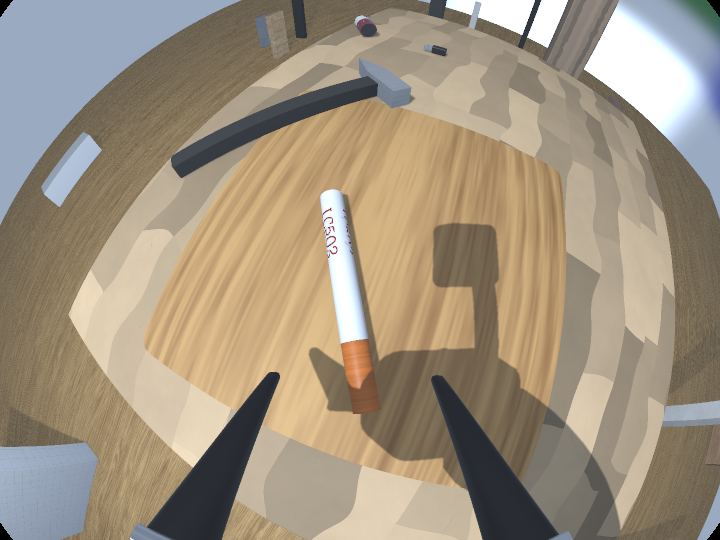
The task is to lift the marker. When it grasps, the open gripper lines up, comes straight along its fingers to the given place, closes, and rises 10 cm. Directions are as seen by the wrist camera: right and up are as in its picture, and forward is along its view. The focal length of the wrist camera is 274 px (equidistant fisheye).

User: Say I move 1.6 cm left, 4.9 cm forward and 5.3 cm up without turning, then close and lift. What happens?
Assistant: It's held firmly, and lifts cleanly.

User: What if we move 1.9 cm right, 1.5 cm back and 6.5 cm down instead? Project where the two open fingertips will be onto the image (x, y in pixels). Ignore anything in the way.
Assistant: (324, 499) and (461, 492)

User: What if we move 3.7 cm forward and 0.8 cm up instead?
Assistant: (296, 340) and (416, 343)

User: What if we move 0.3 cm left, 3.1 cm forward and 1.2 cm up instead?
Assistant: (289, 335) and (413, 338)

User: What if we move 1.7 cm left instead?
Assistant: (247, 372) and (395, 380)

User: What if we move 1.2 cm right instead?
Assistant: (304, 377) and (454, 377)

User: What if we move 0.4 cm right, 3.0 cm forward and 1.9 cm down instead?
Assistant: (303, 386) and (423, 388)
